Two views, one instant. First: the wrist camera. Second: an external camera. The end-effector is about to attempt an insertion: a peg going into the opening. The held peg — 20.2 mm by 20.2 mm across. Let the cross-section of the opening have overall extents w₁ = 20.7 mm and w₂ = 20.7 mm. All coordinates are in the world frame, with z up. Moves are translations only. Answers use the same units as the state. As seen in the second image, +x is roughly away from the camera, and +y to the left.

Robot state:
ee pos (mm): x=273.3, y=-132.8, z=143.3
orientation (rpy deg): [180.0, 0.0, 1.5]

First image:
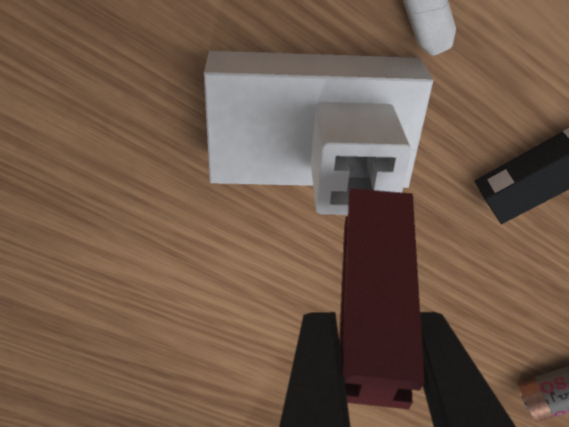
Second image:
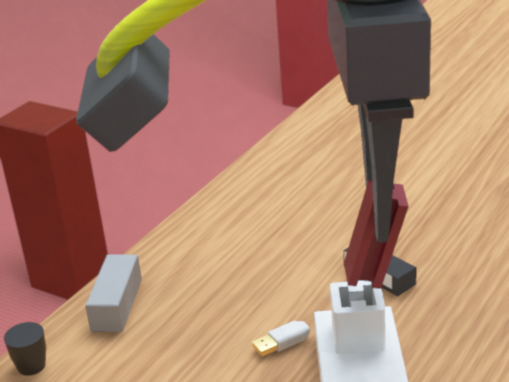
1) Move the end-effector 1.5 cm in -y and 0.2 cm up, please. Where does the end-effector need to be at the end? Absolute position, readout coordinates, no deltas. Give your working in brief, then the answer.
Now at x=273.3, y=-132.8, z=143.3
Move by x=0.0, y=-15.0, z=2.0
x: 273.3 + 0.0 = 273.3
y: -132.8 - 15.0 = -147.8
z: 143.3 + 2.0 = 145.3
Answer: x=273.3, y=-147.8, z=145.3
